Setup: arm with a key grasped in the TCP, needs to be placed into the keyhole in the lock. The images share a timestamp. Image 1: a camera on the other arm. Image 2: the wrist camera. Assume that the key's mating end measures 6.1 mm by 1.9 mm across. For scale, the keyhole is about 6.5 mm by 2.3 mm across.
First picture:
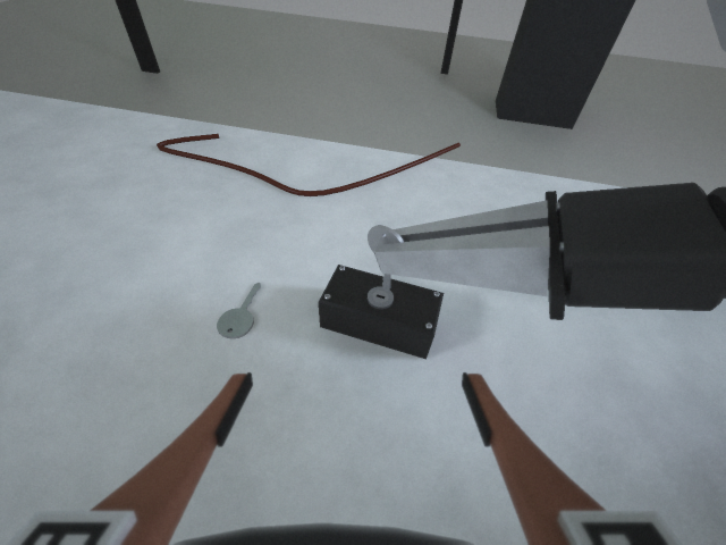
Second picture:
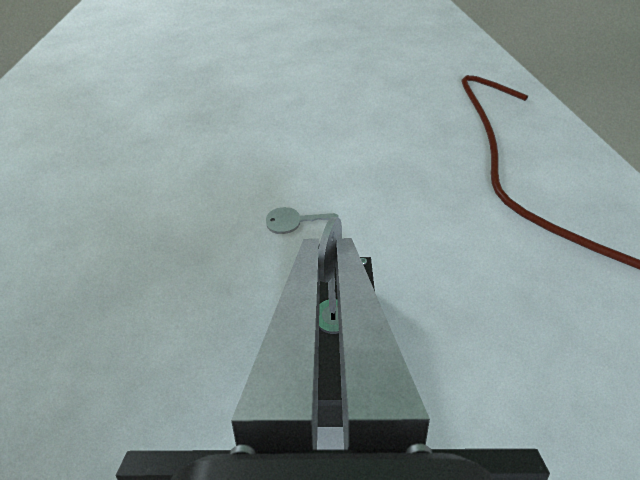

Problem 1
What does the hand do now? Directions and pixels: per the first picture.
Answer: Swing the key's top 5.5° right, pivoting on its leading end. Turn it 17.6° counterclockwise, as seen from its top. Move the key 3.6 mm left and 0.7 mm away from the camera. Then push it straight in.
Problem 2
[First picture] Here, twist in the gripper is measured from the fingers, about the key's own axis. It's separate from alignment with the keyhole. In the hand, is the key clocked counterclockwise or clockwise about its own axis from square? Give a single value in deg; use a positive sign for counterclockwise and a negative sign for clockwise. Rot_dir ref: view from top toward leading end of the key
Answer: -17.7
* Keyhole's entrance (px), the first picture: (380, 296)
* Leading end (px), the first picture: (386, 290)
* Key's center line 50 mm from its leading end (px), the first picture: (386, 238)
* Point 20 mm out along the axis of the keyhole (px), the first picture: (382, 278)
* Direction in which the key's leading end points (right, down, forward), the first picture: [0.03, 0.68, 0.74]
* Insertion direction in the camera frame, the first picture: [-0.06, 0.67, 0.74]
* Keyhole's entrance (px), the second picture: (333, 314)
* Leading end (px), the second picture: (333, 311)
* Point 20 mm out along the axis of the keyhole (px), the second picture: (333, 294)
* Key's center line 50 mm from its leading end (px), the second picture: (329, 240)
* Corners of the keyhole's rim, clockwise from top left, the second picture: (330, 309), (335, 309), (335, 320), (331, 320)
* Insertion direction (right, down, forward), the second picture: [0.02, 0.68, 0.74]
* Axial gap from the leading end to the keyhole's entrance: 9.4 mm
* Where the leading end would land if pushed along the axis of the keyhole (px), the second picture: (333, 320)
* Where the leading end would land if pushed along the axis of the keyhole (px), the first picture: (385, 298)
